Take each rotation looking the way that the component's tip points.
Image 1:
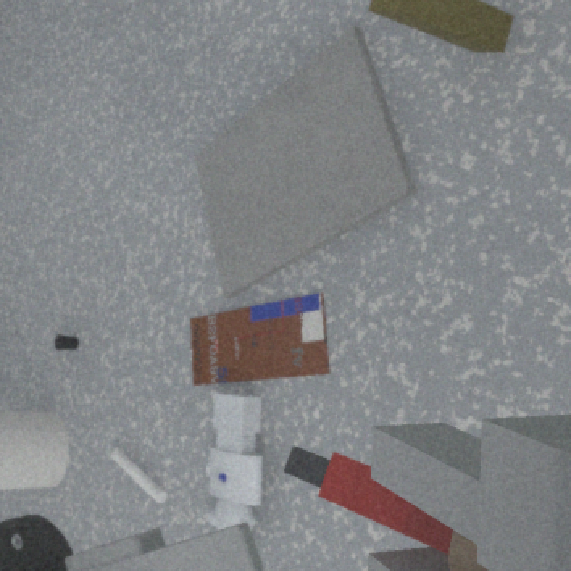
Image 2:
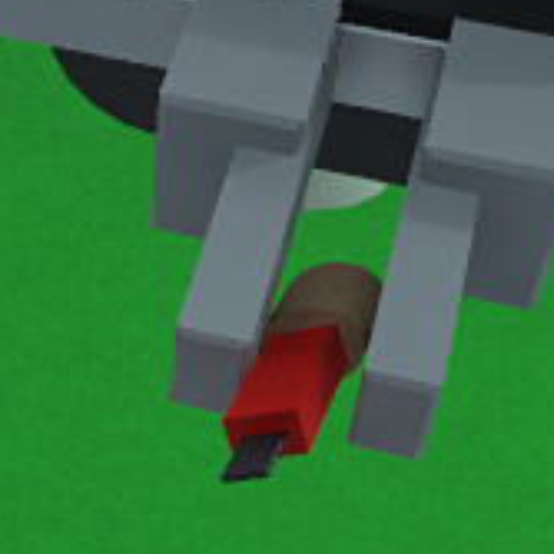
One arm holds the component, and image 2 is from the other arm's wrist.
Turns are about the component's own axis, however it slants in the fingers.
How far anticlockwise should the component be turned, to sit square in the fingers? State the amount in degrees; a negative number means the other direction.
+26
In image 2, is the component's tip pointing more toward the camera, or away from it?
Toward
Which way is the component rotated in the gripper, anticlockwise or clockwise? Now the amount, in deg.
Clockwise, 26°
